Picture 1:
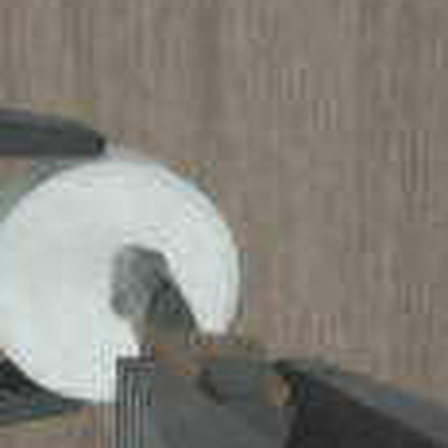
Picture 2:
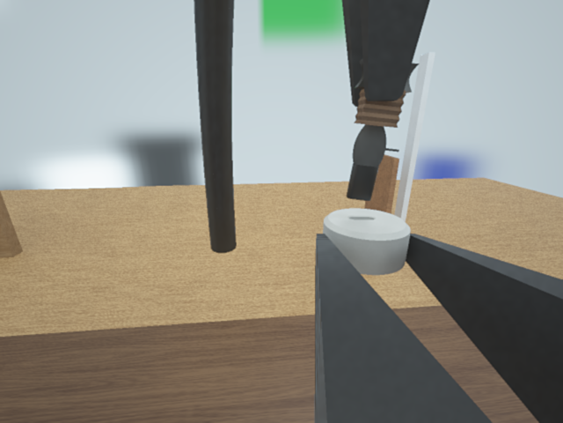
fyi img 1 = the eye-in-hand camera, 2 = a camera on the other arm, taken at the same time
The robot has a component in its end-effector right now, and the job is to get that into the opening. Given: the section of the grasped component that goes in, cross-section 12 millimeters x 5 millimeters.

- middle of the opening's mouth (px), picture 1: [130, 283]
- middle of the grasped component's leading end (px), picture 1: [144, 284]
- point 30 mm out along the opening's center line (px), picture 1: [177, 346]
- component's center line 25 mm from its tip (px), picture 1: [176, 357]
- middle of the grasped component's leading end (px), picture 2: [358, 198]
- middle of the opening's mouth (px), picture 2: [361, 217]
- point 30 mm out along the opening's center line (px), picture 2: [368, 155]
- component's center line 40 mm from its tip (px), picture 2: [377, 109]
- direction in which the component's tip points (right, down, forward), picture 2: [-0.10, 0.93, 0.34]
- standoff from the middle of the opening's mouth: 9.7 mm
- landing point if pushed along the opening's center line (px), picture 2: [356, 217]
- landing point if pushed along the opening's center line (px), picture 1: [131, 266]
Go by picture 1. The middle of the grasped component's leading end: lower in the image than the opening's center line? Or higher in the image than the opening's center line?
higher
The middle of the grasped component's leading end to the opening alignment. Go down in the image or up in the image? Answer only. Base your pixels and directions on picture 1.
down
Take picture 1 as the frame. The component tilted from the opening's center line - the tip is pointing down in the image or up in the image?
up
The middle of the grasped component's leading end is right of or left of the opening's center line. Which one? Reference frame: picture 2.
left
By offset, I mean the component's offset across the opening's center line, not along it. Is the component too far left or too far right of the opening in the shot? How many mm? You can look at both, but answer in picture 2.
Left, 2.4 mm
